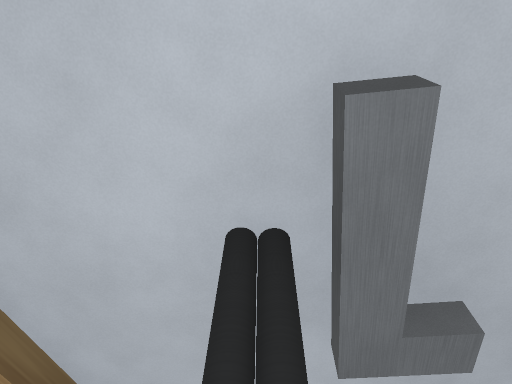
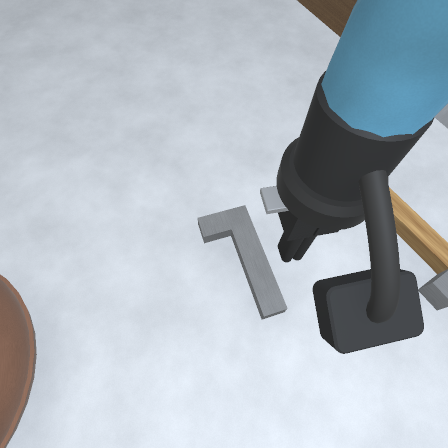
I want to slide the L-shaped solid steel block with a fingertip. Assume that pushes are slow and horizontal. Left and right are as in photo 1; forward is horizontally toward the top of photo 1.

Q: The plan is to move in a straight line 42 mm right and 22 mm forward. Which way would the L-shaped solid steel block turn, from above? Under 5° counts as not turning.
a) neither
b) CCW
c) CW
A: c

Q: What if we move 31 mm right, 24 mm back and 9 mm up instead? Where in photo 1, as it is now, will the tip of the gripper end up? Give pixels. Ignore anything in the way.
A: (340, 320)

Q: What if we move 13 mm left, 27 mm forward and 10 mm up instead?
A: (211, 201)
